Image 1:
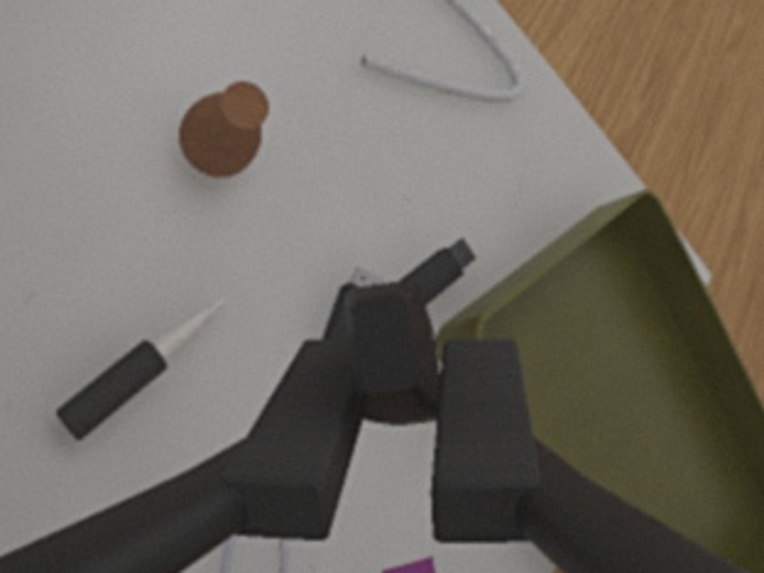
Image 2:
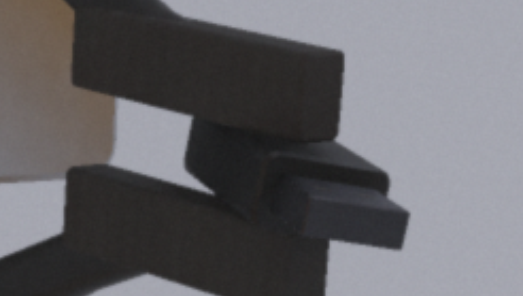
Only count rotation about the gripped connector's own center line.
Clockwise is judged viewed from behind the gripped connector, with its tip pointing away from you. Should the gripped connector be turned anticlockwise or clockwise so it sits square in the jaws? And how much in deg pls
Clockwise, 7.8°
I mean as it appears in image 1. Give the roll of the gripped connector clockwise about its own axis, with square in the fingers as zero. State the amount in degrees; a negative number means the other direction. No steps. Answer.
-7.8
